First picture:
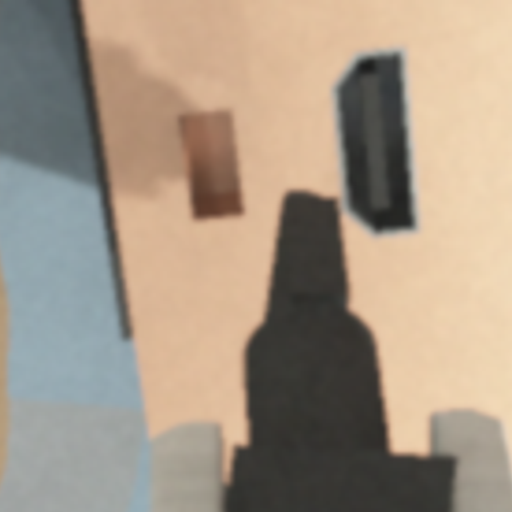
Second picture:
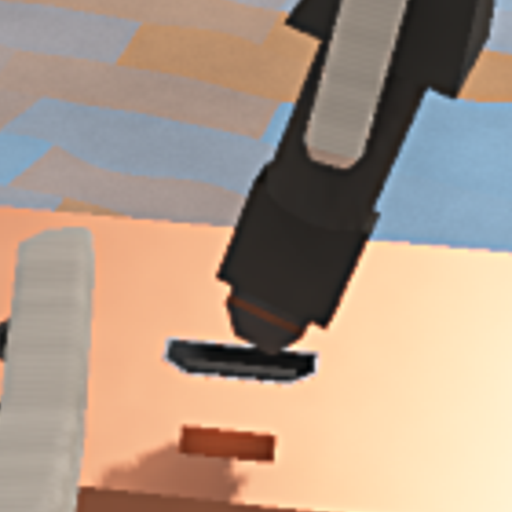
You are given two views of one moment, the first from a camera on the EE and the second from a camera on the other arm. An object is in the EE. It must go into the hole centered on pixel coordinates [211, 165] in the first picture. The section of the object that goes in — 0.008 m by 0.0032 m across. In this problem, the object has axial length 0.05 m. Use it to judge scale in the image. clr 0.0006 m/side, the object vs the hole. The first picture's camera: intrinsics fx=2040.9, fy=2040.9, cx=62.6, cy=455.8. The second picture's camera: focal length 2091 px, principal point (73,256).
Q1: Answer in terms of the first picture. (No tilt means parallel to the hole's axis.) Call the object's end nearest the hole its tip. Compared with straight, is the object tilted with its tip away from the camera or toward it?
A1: It's tilted with its tip toward the camera.

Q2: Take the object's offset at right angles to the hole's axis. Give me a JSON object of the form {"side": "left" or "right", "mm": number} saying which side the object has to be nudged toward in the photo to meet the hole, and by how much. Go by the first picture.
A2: {"side": "left", "mm": 6.5}

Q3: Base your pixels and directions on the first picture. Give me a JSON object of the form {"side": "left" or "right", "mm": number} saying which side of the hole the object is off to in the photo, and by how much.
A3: {"side": "right", "mm": 6.5}

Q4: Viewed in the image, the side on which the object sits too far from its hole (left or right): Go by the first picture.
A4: Right

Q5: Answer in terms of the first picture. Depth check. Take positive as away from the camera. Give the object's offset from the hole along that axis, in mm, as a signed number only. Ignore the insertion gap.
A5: +1.0

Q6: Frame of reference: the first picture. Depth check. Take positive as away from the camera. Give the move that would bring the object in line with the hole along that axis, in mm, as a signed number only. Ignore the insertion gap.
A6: -1.0

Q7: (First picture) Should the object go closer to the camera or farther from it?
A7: Closer

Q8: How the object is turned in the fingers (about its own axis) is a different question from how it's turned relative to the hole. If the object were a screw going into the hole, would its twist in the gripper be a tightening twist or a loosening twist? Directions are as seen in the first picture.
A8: It would be a tightening twist of 8 degrees.

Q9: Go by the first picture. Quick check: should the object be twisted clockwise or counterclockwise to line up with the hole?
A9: counterclockwise

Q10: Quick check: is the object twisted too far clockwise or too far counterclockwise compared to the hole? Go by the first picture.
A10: clockwise

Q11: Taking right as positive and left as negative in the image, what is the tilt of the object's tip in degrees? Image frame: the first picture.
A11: -2°

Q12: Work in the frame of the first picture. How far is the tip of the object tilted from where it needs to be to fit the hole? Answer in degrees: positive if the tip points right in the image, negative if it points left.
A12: -2°

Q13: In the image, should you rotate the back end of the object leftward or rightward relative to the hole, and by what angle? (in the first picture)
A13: Leftward, 2°
